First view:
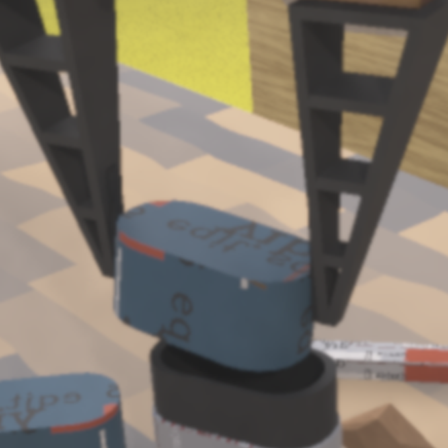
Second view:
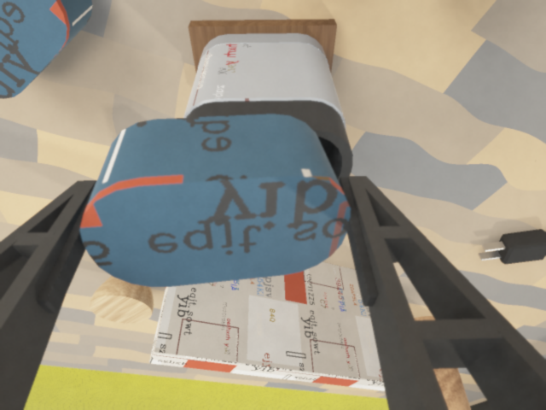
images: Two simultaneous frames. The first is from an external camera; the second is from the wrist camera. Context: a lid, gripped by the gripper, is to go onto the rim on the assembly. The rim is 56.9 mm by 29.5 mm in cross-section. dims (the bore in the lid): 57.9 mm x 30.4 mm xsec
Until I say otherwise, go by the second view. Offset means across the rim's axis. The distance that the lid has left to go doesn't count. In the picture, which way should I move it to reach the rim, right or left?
right
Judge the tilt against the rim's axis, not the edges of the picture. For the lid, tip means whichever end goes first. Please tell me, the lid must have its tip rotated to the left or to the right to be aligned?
To the right.
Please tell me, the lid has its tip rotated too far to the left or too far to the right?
Too far to the left.
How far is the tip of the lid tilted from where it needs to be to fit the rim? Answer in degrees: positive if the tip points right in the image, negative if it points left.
-6.4°
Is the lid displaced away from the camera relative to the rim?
No
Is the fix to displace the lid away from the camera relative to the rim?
Yes
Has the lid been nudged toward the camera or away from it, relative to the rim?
Toward it
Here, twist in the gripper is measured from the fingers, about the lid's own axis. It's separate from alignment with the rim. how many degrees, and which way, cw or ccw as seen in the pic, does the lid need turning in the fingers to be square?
1.8° ccw
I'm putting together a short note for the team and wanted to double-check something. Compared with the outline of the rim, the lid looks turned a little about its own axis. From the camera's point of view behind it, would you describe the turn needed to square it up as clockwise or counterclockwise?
Counterclockwise
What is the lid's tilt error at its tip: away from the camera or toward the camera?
The tip is off by 4.9° away from the camera.
